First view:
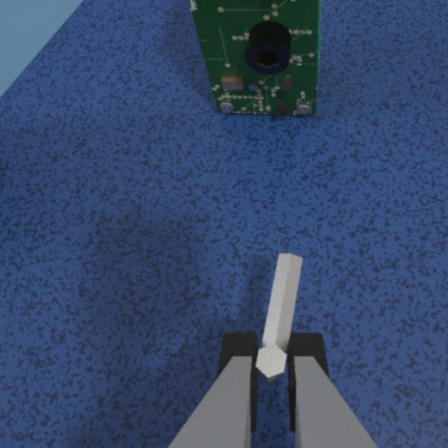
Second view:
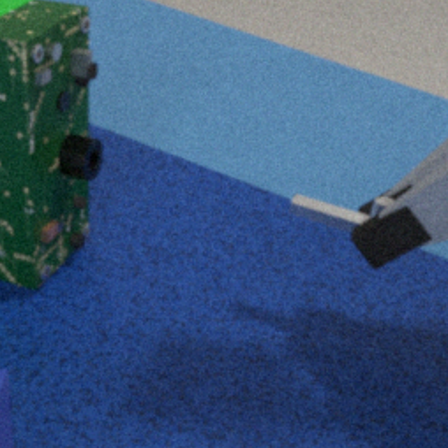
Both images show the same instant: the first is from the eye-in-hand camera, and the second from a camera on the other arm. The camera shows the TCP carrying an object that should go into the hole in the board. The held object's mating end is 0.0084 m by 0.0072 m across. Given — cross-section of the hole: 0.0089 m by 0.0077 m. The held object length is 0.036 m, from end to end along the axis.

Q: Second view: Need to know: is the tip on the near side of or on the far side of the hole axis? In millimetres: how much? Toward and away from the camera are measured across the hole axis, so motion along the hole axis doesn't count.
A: far side, 16.0 mm
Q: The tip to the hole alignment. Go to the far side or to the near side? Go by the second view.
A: near side
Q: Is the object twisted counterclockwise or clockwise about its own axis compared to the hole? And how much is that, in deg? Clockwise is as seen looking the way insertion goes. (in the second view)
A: clockwise, 4.0°
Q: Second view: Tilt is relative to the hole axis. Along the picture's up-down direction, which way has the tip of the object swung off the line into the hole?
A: Upward
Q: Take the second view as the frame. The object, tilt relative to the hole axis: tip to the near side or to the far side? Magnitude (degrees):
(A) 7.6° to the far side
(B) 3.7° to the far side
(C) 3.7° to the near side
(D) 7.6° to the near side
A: B
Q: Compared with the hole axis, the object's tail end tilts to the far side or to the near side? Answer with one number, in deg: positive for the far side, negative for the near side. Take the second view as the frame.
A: -3.7
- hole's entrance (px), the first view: (267, 59)
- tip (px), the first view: (290, 256)
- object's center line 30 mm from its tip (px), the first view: (272, 357)
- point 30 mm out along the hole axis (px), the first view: (258, 124)
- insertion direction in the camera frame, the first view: [0.09, -0.87, 0.49]
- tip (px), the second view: (292, 203)
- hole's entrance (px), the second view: (93, 160)
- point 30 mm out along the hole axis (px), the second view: (166, 176)
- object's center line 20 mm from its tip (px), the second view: (345, 220)
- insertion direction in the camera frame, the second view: [-0.90, -0.23, 0.38]
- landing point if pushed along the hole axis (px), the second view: (109, 164)
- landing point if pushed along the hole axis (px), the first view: (305, 74)
